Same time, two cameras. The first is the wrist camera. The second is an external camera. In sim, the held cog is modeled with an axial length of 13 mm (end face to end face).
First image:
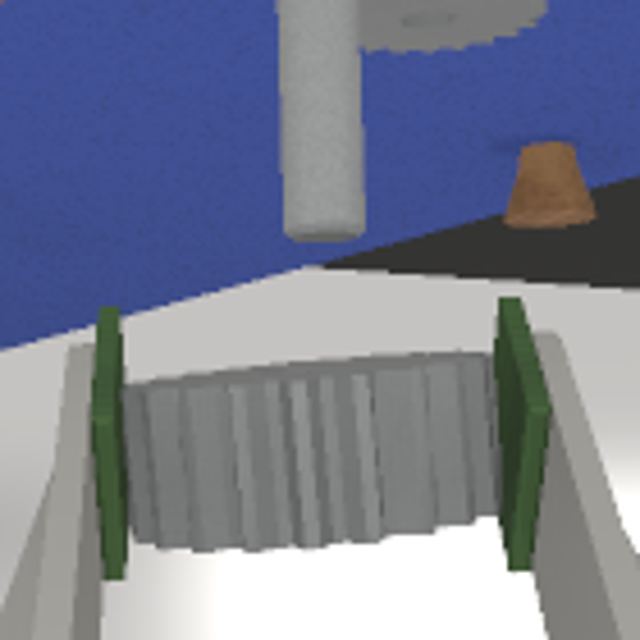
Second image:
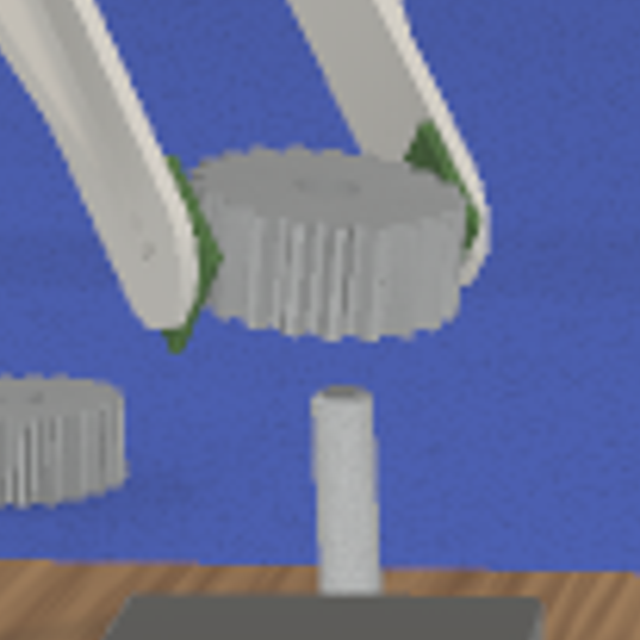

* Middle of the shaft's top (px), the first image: (324, 237)
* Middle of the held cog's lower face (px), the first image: (302, 369)
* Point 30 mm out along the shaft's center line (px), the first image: (335, 573)
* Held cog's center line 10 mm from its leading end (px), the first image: (312, 481)
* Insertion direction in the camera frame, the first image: [-0.02, -1.00, 0.08]
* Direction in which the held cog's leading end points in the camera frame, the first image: [-0.10, -0.99, -0.06]
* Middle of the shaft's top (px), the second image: (341, 391)
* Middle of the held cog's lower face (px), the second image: (318, 295)
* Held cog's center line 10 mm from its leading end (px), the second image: (325, 214)
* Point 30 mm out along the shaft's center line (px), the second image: (329, 143)
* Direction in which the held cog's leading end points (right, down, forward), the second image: [-0.07, 0.99, 0.14]
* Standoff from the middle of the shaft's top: 12 mm
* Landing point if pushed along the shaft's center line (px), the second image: (323, 394)
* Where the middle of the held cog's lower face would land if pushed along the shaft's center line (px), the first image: (298, 237)
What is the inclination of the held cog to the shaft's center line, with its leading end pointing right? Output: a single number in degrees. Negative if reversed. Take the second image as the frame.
-7
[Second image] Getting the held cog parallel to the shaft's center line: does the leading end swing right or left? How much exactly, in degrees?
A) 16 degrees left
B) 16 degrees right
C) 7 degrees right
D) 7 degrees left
C
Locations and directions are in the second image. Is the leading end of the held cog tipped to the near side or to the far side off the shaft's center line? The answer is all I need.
Far side
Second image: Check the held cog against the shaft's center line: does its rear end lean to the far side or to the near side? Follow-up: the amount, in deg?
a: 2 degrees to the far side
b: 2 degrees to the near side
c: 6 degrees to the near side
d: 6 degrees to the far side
c
